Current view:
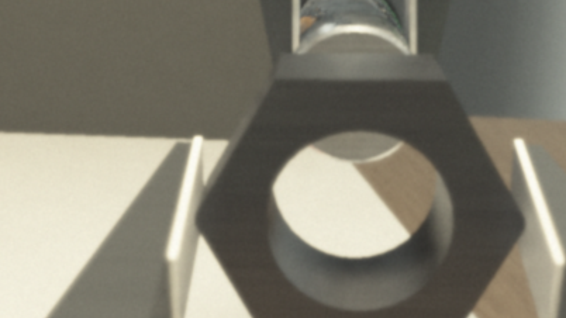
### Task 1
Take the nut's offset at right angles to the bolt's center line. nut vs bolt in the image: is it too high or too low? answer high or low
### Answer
low
